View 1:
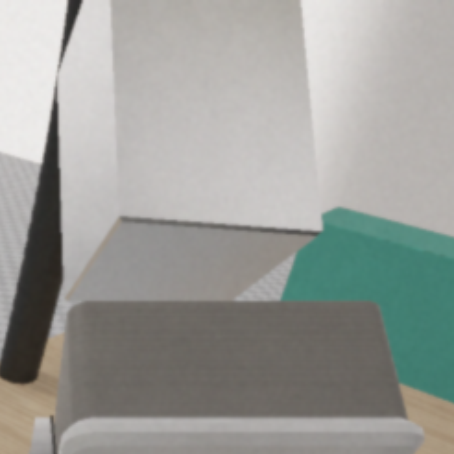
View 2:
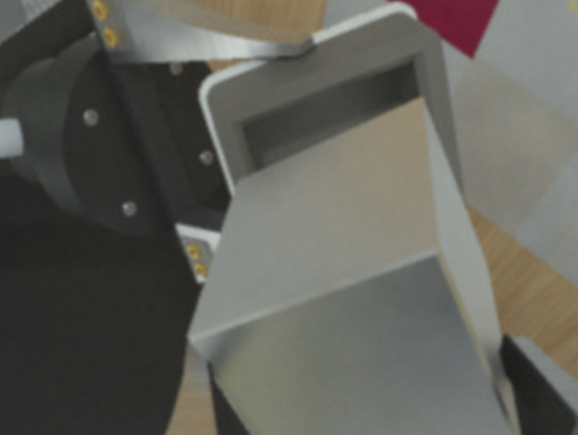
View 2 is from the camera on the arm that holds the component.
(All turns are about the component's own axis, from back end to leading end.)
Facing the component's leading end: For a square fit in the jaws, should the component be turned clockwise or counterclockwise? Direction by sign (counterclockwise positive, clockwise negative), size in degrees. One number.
31
